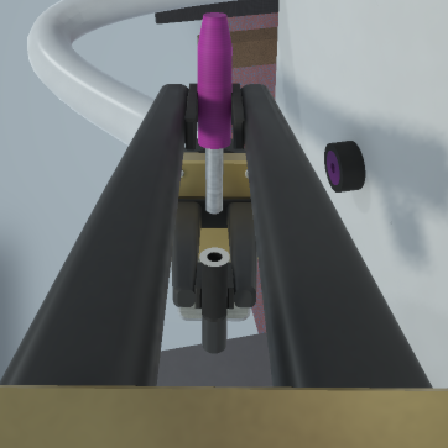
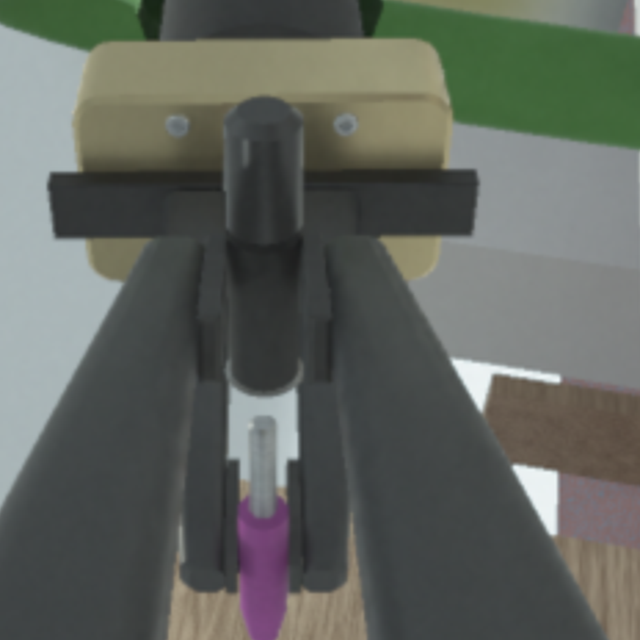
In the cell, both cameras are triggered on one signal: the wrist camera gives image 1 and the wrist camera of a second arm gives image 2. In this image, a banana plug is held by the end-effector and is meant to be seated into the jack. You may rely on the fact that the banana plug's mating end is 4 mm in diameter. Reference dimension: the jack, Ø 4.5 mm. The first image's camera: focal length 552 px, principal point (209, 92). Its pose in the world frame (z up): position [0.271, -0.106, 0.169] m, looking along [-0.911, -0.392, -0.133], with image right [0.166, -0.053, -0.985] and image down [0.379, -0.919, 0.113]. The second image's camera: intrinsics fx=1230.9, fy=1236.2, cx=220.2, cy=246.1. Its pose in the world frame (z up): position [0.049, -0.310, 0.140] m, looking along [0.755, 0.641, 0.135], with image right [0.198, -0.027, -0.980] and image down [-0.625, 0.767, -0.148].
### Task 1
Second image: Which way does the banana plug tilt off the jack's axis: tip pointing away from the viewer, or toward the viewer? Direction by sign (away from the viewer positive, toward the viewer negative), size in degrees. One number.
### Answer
0.0

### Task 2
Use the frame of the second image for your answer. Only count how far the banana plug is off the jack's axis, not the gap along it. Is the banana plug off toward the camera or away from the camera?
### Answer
away from the camera

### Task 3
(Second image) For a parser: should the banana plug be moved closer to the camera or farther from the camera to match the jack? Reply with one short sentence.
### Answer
It should be moved closer to the camera.
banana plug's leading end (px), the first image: (214, 210)
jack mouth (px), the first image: (214, 256)
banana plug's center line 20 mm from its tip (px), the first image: (214, 133)
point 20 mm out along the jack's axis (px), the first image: (214, 196)
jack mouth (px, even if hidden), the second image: (264, 370)
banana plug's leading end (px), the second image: (262, 422)
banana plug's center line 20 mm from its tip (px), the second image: (263, 519)
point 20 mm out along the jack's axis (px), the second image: (264, 492)
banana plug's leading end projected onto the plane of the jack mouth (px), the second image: (262, 261)
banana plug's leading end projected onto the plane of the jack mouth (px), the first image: (213, 305)

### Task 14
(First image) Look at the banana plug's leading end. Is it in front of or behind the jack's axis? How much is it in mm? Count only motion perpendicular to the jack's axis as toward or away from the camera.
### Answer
20 mm in front

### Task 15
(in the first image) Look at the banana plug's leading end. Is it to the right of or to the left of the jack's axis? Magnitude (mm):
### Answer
0 mm

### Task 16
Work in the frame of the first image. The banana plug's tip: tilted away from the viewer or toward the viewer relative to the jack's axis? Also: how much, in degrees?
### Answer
0.0°
